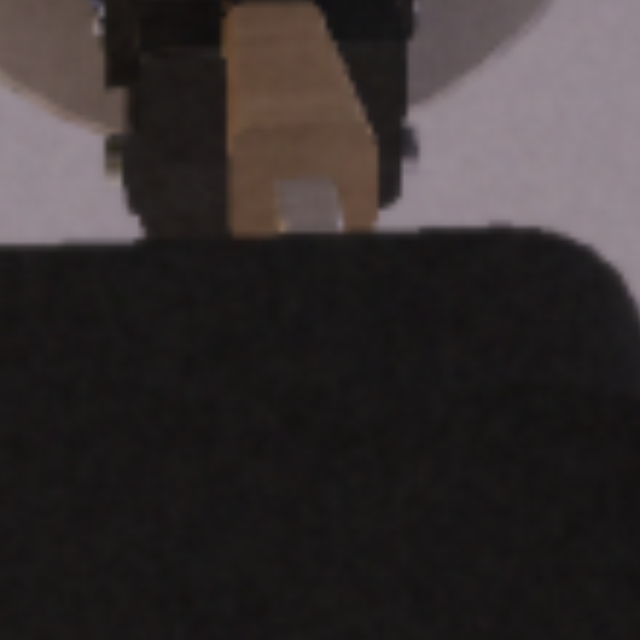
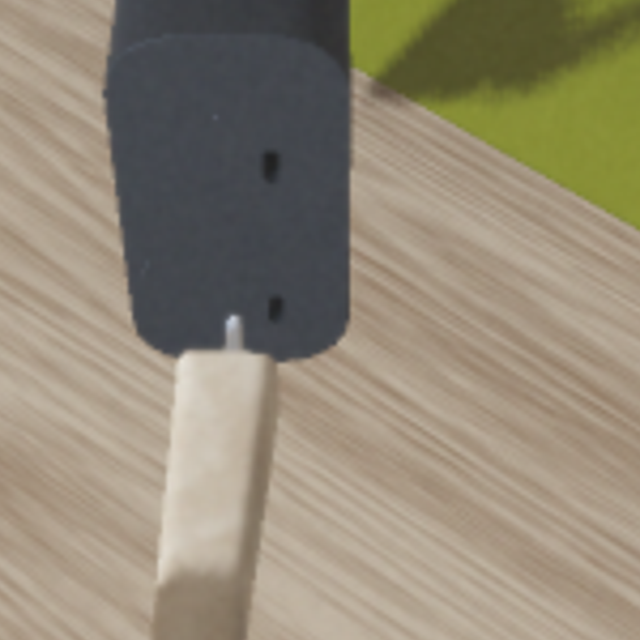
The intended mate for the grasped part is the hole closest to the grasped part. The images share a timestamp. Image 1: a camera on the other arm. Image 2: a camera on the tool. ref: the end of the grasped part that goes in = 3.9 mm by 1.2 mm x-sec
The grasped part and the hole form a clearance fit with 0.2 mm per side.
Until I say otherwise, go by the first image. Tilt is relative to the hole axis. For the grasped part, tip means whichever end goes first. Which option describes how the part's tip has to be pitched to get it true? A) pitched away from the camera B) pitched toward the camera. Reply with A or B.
A
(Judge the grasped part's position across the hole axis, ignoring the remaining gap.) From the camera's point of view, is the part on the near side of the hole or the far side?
The far side.
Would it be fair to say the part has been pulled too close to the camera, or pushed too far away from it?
pushed
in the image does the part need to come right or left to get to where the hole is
left
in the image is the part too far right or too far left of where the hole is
too far right
